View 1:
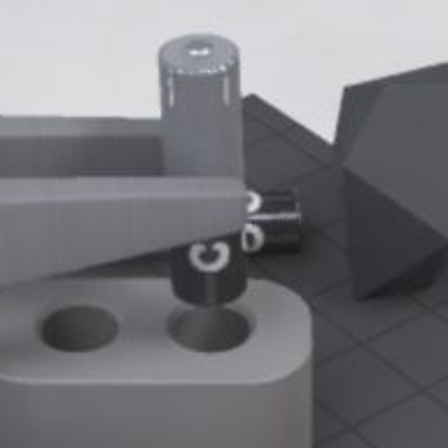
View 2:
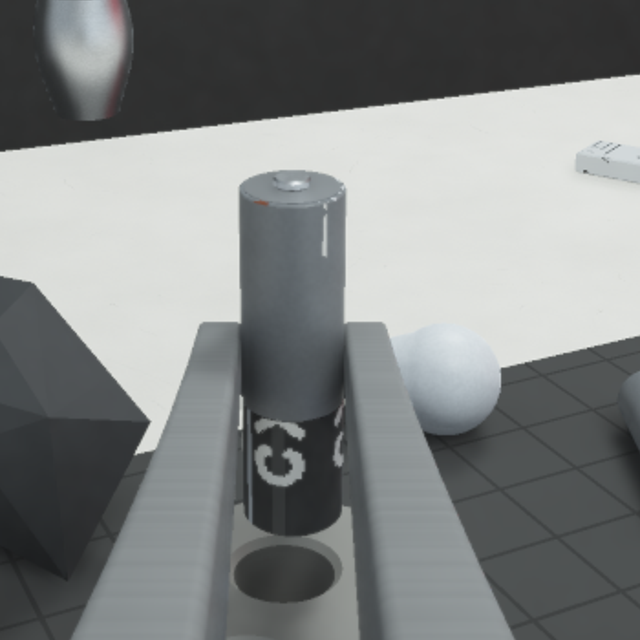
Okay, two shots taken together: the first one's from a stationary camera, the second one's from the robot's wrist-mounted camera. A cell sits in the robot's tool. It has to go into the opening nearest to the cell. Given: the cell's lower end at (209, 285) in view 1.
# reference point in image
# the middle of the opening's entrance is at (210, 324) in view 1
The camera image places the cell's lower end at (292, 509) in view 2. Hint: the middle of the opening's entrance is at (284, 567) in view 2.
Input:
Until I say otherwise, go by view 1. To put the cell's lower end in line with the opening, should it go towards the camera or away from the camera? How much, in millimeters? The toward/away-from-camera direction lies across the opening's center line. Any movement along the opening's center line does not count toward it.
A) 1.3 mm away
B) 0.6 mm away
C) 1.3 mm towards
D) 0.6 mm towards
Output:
A

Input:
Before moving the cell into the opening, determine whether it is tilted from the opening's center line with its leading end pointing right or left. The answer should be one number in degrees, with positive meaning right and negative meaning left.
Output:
+1
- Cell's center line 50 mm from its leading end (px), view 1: (198, 51)
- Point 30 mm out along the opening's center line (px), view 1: (208, 191)
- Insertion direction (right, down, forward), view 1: [0.03, 0.88, 0.48]
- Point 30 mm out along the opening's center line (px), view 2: (283, 385)
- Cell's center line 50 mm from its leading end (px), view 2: (292, 185)
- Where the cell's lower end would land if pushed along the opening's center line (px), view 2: (292, 569)
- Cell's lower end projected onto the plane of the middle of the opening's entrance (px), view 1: (210, 329)

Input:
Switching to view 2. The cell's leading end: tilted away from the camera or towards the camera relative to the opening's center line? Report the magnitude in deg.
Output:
Away, 1°
